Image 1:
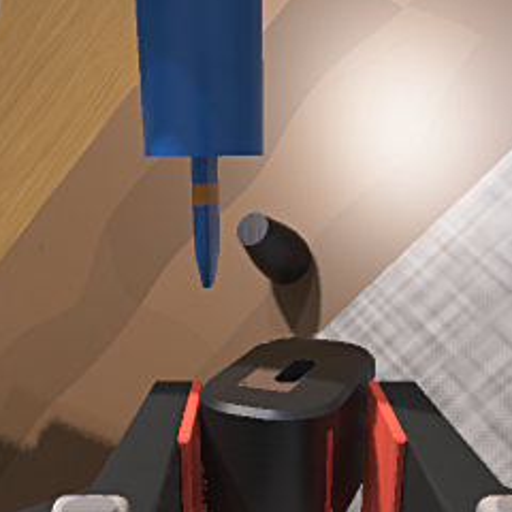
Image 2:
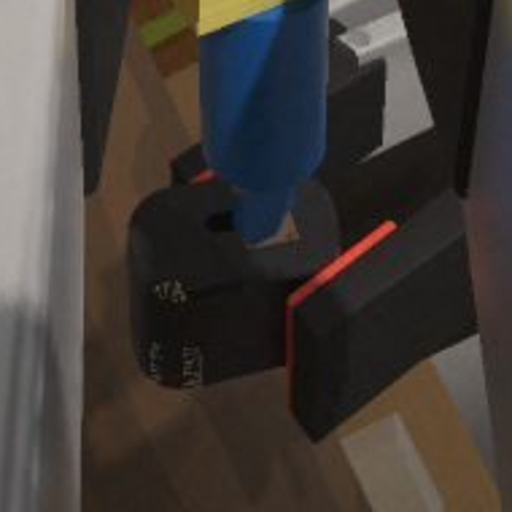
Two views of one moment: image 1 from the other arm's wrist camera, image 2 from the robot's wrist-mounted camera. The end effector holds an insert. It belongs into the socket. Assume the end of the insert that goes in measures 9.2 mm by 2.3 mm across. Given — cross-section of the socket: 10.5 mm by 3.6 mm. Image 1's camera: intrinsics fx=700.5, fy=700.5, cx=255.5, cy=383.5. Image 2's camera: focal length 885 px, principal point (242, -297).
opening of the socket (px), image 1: (295, 371)
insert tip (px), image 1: (208, 285)
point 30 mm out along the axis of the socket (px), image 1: (297, 151)
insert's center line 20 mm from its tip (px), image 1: (203, 139)
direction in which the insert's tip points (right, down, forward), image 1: [0.01, 0.95, 0.31]
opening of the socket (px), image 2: (238, 218)
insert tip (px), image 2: (263, 237)
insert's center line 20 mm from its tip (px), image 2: (263, 126)
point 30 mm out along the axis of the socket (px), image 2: (242, 63)
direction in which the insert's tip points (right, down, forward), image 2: [0.01, 0.94, 0.34]
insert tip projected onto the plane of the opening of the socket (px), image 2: (261, 298)
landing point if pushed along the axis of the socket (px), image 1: (211, 360)
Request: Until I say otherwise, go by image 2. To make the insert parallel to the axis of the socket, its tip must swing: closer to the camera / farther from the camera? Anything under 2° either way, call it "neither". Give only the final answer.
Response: neither
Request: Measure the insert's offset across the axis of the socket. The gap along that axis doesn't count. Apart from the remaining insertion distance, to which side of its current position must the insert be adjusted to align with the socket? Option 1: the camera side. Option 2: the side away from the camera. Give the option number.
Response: 2
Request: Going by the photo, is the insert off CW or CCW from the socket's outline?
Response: It's off 15° CCW.
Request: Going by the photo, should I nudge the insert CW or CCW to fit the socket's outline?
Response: Nudge it 15° CW.
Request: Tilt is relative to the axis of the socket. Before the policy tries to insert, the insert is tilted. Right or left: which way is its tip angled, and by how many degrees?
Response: Right, 2 degrees
